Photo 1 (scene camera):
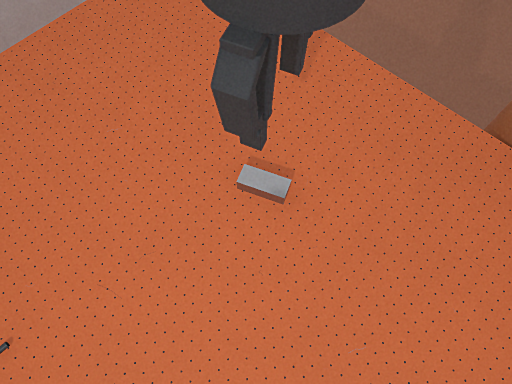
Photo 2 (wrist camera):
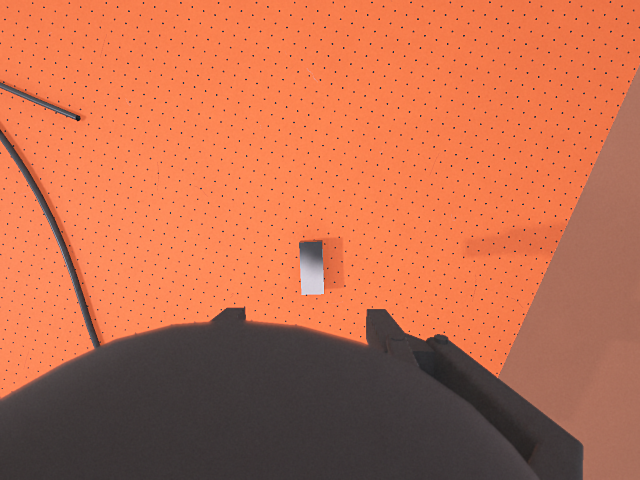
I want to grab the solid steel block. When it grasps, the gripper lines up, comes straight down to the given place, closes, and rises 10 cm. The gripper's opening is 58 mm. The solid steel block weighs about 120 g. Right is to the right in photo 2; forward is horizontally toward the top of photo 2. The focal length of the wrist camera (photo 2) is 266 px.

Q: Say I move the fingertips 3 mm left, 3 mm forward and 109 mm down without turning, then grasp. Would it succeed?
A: No

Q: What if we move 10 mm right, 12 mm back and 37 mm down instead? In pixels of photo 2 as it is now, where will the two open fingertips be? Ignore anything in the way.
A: [280, 317] and [373, 319]

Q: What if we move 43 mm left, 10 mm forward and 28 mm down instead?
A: [188, 286] and [286, 287]
